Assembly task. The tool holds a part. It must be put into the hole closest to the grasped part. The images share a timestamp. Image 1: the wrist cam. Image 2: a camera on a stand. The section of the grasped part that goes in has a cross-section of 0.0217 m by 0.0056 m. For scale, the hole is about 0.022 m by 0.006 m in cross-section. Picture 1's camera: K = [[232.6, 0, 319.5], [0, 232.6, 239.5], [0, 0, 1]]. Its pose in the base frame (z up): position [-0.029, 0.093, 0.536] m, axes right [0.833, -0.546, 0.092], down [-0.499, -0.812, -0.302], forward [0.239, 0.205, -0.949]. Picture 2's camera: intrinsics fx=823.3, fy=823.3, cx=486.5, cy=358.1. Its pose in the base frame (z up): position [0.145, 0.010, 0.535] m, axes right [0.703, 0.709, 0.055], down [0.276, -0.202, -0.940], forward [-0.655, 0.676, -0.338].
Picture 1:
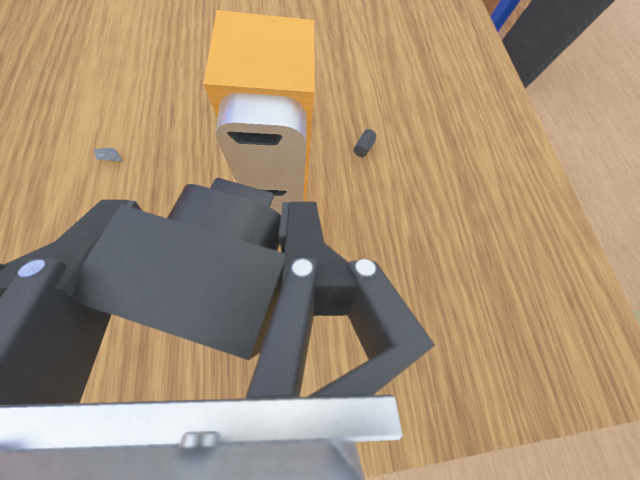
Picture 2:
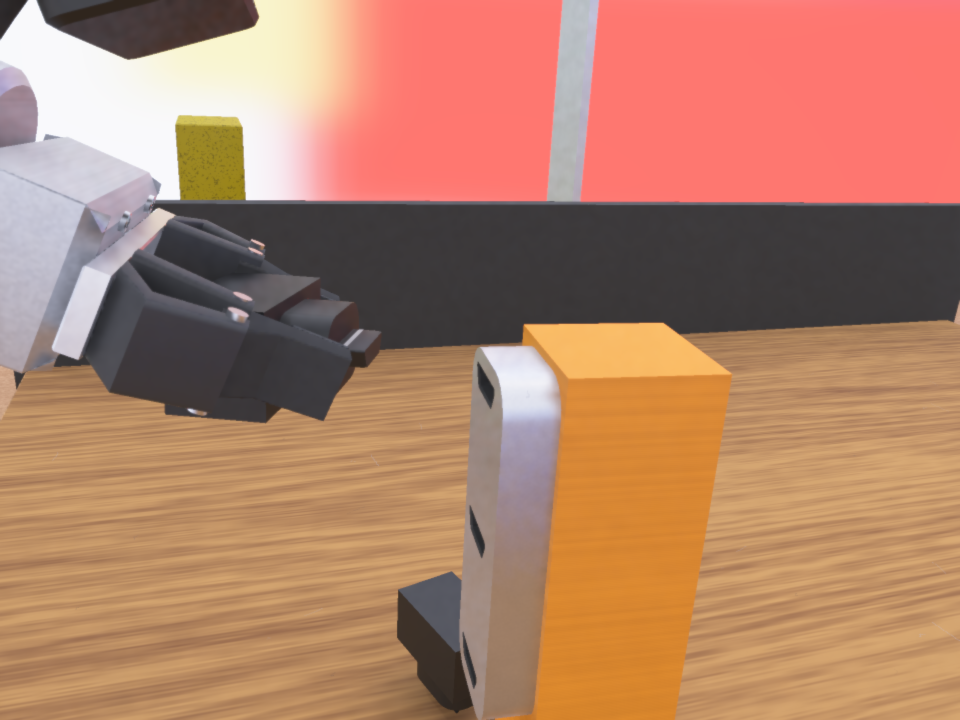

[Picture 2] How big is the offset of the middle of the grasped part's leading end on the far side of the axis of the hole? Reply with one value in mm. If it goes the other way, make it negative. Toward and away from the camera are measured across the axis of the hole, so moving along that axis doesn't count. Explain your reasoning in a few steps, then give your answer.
Picture 2: tip at [373, 350], hole at [485, 386]
Picture 1: tip at [247, 189], hole at [256, 139]
Let g be the gap along the axis, d the offset away from picture 2's camera, and s the offset downward in picture 2
s ≈ -10.6 mm
In picture 2 it looks 29.7 mm out along the axis: 0.98 g + 0.21 d = 29.7
In picture 1 it looks -1.5 mm across the axis (right is positive): -0.83 d + 0.55 s = -1.5
Solving: g = 31.4 mm, d = -5.2 mm
Final answer: -5.2
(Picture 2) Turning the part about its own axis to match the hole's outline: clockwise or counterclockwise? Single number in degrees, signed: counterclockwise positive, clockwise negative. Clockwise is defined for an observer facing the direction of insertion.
-4
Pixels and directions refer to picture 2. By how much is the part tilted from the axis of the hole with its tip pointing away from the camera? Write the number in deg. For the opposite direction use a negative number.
-16
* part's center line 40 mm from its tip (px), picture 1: [195, 301]
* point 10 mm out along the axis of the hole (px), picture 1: [254, 158]
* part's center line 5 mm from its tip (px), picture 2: [355, 348]
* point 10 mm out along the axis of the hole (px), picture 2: [450, 387]
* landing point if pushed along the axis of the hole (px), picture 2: [488, 348]
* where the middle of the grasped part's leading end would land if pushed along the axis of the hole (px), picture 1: [253, 117]
